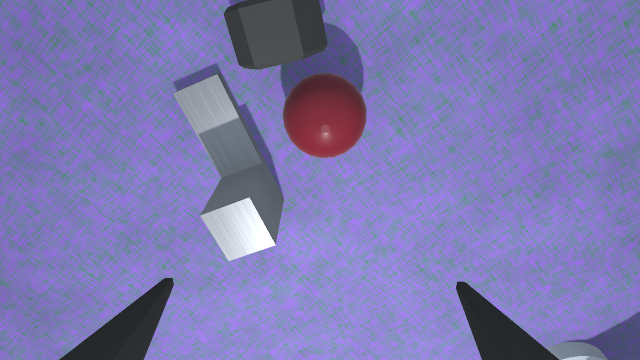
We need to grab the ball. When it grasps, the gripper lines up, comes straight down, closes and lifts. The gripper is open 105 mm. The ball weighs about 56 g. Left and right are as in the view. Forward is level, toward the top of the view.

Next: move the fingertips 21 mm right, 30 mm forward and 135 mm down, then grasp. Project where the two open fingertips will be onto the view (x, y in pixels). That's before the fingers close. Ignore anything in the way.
[270, 109] and [427, 112]

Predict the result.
It's held firmly, and lifts cleanly.

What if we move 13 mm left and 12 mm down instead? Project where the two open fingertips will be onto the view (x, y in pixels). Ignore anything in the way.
[152, 260] and [414, 263]

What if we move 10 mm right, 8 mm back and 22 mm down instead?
[218, 261] and [459, 264]

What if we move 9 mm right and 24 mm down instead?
[213, 243] and [457, 246]

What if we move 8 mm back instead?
[176, 297] and [453, 301]

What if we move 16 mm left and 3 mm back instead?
[131, 288] and [412, 291]

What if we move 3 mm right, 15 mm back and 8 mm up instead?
[179, 329] and [464, 333]

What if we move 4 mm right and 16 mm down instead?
[196, 255] and [453, 258]

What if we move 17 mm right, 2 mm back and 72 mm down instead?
[251, 194] and [442, 197]
